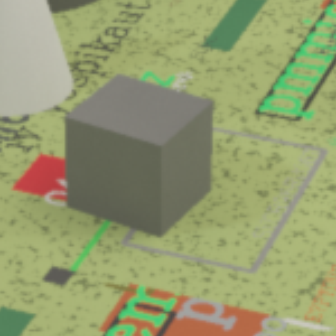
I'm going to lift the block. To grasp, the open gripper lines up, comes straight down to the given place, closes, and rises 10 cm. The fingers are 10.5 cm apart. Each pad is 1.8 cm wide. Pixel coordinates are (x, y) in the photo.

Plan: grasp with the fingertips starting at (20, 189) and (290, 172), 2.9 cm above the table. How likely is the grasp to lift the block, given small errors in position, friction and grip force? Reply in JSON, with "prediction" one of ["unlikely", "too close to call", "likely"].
{"prediction": "unlikely"}
